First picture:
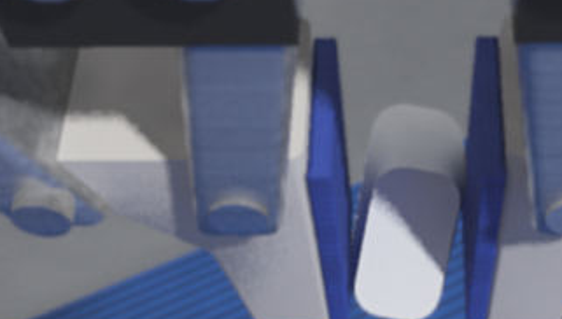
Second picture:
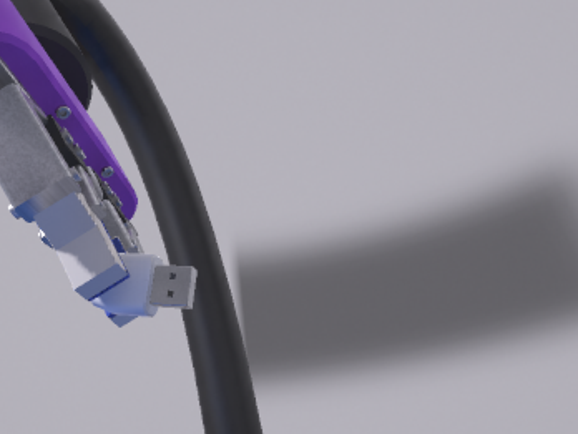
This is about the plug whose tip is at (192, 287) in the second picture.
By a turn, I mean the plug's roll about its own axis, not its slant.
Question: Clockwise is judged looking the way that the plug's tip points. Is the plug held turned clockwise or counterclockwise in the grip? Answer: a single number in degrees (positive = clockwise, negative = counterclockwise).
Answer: 11
